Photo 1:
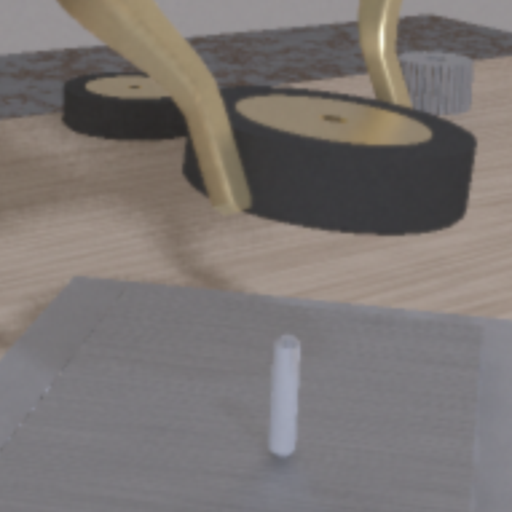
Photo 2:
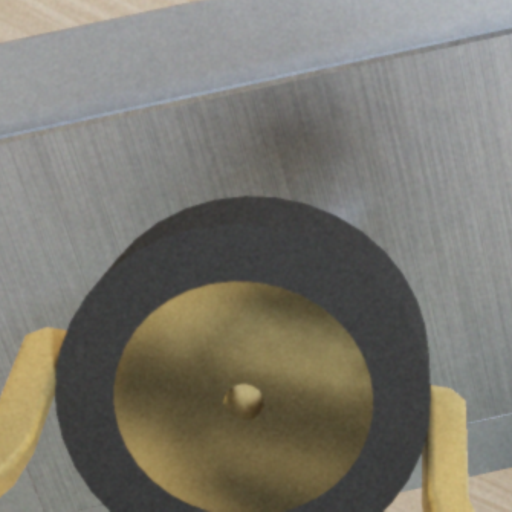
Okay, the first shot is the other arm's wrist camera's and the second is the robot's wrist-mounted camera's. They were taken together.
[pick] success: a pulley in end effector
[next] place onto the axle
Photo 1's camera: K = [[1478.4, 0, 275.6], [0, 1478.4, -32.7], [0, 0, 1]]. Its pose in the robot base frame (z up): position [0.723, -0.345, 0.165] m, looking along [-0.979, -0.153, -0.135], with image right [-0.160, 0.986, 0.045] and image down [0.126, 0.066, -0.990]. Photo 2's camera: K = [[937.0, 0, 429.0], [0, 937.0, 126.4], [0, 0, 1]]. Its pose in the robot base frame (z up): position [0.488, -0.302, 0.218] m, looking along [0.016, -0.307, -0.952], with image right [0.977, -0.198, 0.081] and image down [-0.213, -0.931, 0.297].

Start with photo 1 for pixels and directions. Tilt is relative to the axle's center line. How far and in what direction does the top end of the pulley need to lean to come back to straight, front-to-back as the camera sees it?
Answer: 2° toward the camera
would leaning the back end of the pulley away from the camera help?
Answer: no
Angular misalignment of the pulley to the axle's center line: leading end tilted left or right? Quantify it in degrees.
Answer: Left, 5°
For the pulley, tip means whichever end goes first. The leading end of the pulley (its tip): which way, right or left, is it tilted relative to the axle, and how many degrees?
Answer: Left, 5°
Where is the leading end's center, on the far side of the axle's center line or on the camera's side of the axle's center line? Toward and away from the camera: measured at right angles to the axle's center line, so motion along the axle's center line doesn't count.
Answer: Far side
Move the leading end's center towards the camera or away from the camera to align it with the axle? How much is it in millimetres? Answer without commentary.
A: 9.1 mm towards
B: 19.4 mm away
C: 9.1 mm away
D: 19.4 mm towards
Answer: A
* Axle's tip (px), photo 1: (287, 337)
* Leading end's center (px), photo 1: (323, 191)
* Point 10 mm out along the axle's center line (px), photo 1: (289, 284)
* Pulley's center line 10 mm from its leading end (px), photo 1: (330, 139)
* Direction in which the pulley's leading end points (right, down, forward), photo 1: [-0.14, 0.98, 0.11]
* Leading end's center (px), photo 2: (259, 357)
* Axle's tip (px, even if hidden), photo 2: (328, 292)
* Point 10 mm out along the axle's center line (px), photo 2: (327, 319)
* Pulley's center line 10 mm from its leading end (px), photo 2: (248, 388)
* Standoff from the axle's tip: 25.1 mm
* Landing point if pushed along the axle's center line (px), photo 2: (271, 284)
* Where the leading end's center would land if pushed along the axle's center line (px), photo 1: (316, 320)
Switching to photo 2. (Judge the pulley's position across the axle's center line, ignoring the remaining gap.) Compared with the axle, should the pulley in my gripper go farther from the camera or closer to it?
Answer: It should go farther from the camera.
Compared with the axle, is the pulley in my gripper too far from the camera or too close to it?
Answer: It's too close to the camera.
